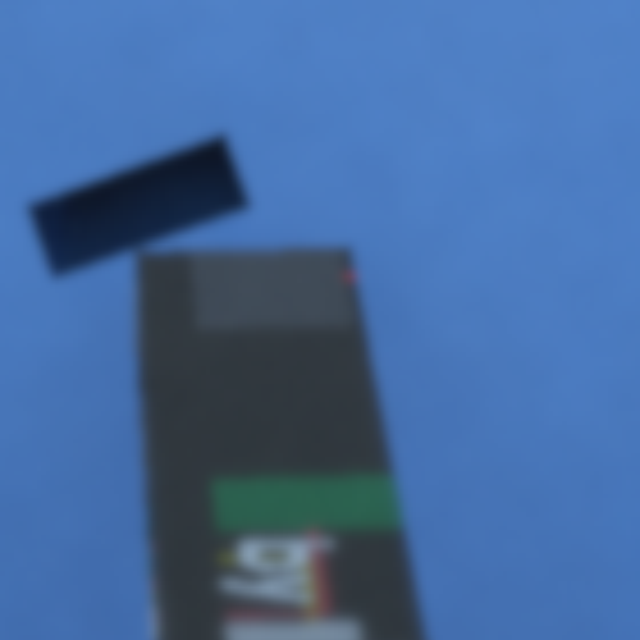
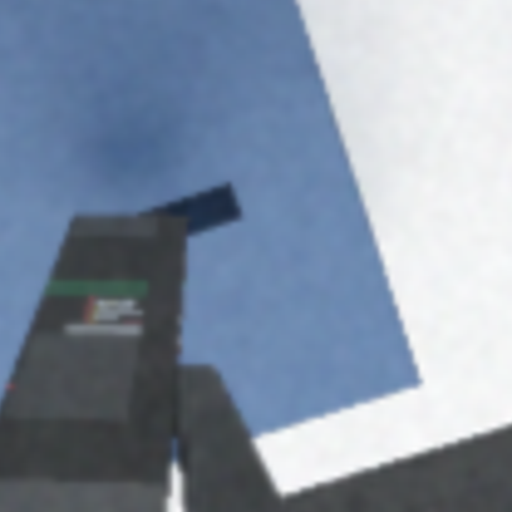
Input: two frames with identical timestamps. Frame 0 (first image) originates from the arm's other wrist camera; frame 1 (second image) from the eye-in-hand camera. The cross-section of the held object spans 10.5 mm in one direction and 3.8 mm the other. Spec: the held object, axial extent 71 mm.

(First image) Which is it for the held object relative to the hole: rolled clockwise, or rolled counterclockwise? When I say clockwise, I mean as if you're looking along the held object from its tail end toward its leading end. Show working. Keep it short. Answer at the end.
Across its leading end, its midline runs from [134, 288] to [350, 283]
Matched to the hole, that would run from [140, 322] to [344, 248]
So it's rolled about 20° clockwise
So: Clockwise

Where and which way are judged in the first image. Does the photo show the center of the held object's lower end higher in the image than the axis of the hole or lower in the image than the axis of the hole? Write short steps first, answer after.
Leading end at [242, 285], hole at [138, 206]
Gap along the axis ≈ 9.3 mm
Pushed straight in, it lands at [246, 246]
Its miss has a component of 40.6 px down in the image
Scale that way ≈ 19.79 px/mm
Offset = 40.6 / 19.79 = 2.1 mm
So: Lower

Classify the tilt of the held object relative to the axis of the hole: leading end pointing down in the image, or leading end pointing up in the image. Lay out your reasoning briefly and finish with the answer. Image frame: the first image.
Leading end at [242, 285]
30 mm back along its center line: [277, 564]
If it were straight, that would be at [227, 438]
The difference has a component of 129.3 px down in the image
At about 24.12 px/mm, that's 129.3 / 24.12 = 5.4 mm
Its tail end leans asin(5.4 / 30) = 10° that way, so its leading end points up in the image
So: Up

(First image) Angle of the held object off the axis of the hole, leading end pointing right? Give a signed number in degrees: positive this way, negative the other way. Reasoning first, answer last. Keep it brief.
Leading end at [242, 285]
30 mm back along its center line: [277, 564]
If it were straight, that would be at [227, 438]
The difference has a component of 49.4 px right
At about 24.12 px/mm, that's 49.4 / 24.12 = 2.0 mm
Its tail end leans asin(2.0 / 30) = 4° that way, so its leading end points left
So: -4

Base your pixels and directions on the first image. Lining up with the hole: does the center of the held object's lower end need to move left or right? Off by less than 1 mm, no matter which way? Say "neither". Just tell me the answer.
Left

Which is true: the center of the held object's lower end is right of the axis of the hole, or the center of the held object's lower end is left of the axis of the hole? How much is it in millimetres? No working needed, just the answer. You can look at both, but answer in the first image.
5.4 mm right

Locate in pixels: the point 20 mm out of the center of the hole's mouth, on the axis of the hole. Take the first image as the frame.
[119, 290]

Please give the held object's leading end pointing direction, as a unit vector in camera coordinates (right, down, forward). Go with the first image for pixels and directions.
[-0.07, -0.18, 0.98]

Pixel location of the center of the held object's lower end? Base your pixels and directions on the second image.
[130, 234]

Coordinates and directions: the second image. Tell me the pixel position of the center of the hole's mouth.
[184, 217]

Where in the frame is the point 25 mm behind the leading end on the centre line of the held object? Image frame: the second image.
[115, 301]

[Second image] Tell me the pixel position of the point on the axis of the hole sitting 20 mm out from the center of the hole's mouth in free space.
[195, 303]

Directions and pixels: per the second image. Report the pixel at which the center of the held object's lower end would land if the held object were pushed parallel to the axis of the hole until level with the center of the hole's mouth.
[128, 197]
